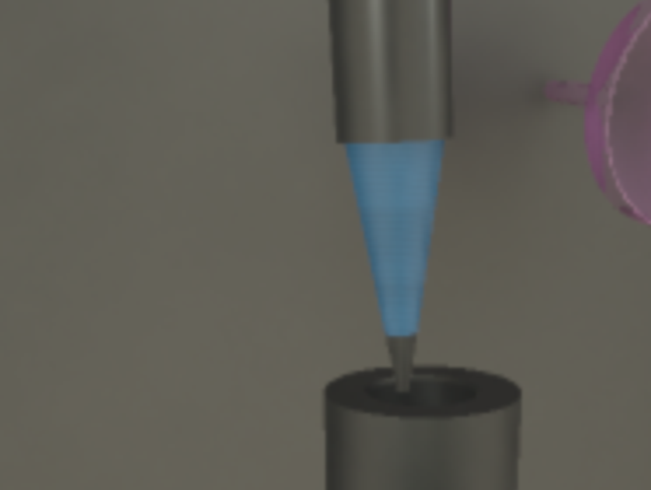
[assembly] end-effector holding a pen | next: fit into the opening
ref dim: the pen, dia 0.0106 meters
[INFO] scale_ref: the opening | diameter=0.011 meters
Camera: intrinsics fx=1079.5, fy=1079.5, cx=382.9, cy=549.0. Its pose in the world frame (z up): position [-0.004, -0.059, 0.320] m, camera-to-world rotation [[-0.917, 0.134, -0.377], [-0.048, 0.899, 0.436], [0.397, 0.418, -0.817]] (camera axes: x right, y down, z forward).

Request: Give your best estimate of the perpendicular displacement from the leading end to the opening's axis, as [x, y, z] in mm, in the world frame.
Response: [-3.4, 0.0, -2.6]
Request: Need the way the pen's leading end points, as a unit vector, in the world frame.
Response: [-0.07, 1.00, 0.07]
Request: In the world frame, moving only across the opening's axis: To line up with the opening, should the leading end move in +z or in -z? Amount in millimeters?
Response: 3 mm -z
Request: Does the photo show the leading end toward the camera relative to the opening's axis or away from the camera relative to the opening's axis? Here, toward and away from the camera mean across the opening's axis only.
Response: Toward
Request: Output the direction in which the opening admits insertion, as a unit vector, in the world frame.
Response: [-0.03, 1.00, 0.06]
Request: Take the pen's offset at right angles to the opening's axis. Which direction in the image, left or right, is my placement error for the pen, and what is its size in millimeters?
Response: Left, 2 mm
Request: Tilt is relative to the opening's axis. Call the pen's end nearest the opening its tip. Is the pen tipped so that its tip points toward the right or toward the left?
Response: Its tip points toward the right.
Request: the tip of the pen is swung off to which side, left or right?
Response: right
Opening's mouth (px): (422, 389)
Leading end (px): (403, 390)
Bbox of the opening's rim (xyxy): [369, 376, 476, 404]
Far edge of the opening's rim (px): (422, 376)
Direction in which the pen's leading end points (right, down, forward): [0.04, 0.91, 0.40]
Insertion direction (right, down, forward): [0.00, 0.92, 0.40]
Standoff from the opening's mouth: 1 mm
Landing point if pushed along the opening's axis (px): (403, 399)
